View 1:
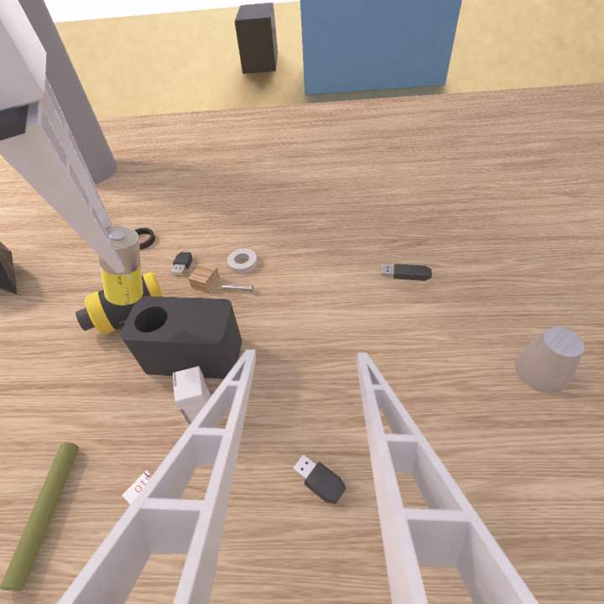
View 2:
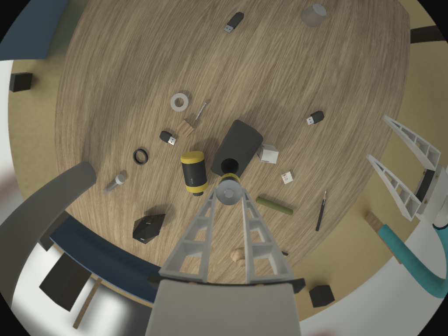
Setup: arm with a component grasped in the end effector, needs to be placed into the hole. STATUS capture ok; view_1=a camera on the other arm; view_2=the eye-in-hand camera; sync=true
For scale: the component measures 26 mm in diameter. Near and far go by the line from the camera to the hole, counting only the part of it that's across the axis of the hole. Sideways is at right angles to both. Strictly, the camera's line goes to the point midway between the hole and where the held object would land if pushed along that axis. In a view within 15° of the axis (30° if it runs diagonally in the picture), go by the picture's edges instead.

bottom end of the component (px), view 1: [124, 293]
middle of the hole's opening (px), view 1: [151, 319]
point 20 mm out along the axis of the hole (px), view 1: [142, 302]
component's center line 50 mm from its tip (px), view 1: [117, 236]
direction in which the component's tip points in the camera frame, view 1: [-0.19, 0.73, 0.66]
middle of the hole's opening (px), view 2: [229, 166]
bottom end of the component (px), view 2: [229, 183]
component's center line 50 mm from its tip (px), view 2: [229, 192]
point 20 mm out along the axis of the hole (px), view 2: [229, 172]
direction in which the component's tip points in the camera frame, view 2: [0.05, -0.10, 0.99]
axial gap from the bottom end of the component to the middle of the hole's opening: 35.2 mm
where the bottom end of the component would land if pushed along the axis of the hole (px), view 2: [230, 171]
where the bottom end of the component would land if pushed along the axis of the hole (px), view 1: [141, 322]
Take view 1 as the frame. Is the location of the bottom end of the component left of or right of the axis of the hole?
left
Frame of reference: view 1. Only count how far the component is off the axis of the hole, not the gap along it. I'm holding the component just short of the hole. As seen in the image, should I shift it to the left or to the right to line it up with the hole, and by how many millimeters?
To the right, 7.9 mm
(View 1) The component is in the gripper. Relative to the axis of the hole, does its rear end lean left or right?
right
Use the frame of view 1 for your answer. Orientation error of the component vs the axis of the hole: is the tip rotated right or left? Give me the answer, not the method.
left
